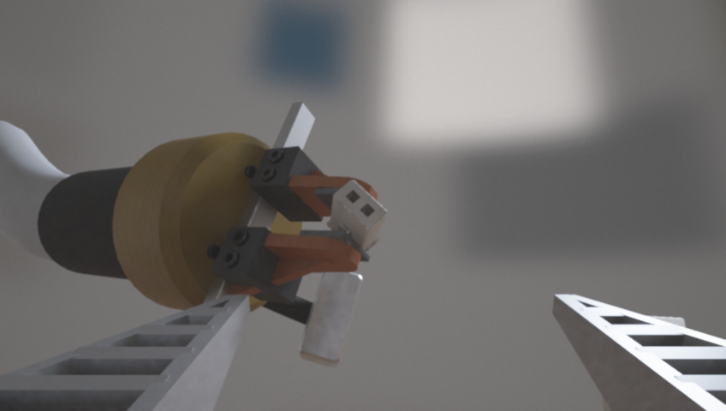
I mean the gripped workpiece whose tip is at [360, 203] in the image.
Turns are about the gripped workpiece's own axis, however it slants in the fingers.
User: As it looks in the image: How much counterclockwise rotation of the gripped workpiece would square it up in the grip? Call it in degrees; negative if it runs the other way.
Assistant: 29
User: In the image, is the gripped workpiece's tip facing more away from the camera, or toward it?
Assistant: Toward
